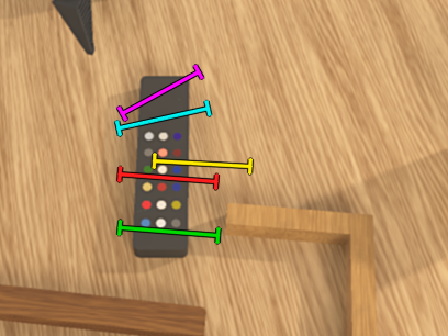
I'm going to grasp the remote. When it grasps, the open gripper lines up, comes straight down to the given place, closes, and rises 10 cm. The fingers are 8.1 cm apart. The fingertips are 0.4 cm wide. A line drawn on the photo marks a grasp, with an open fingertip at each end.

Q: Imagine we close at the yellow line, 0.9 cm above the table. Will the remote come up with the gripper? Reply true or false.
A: false
